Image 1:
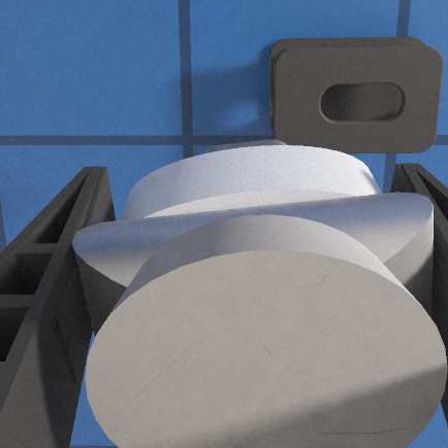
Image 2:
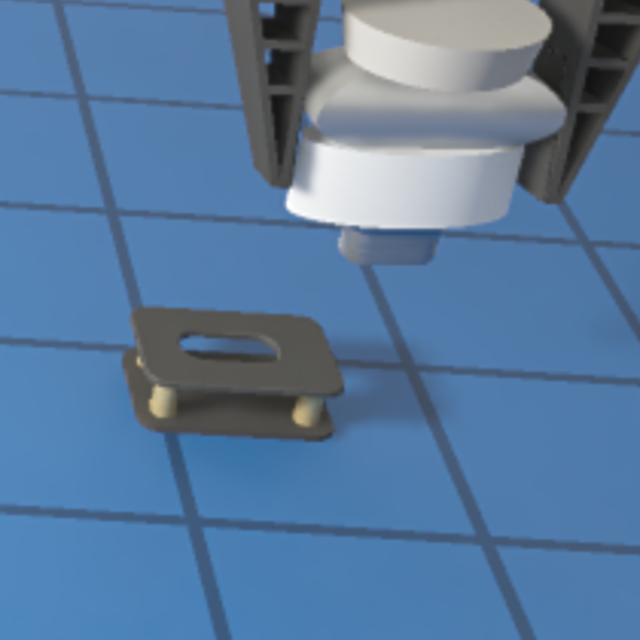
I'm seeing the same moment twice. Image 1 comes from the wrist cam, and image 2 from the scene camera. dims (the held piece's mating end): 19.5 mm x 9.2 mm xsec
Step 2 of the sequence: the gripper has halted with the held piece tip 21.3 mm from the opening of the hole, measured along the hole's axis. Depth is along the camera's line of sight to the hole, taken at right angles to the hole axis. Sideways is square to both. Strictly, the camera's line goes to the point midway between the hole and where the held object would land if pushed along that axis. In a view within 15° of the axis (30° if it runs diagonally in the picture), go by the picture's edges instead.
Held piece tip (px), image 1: [246, 161]
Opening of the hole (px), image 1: [362, 103]
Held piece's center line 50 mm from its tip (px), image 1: [261, 349]
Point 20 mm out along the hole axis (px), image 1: [385, 134]
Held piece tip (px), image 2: [385, 254]
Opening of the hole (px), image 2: [229, 346]
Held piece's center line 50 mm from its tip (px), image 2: [440, 33]
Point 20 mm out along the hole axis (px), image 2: [247, 265]
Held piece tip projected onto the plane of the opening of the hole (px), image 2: [363, 339]
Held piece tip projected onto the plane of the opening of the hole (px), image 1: [243, 124]

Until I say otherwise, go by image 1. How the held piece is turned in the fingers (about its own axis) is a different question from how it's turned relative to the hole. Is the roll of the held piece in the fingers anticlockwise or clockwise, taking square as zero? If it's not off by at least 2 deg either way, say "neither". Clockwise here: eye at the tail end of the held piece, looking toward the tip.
Anticlockwise

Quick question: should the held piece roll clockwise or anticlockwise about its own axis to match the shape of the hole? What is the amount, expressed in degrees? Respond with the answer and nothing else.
Clockwise, 6 deg

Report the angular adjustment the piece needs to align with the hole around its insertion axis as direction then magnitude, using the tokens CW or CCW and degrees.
CW 6

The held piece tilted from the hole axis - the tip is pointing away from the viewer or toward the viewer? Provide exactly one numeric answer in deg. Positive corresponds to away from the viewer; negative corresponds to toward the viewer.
-1

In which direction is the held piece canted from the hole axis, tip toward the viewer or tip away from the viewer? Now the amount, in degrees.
Toward, 1 deg

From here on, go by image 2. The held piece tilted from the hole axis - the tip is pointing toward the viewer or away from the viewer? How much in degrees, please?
Toward, 1 deg

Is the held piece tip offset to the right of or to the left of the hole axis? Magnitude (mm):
Right, 26 mm

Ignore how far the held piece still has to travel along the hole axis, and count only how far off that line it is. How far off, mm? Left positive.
-26 mm
